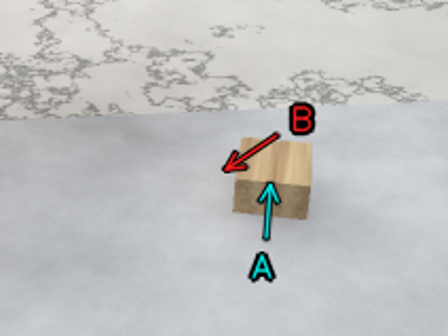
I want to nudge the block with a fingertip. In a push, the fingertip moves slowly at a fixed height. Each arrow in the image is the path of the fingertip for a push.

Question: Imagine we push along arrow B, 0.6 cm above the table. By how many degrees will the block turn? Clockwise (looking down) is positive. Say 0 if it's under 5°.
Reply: -38
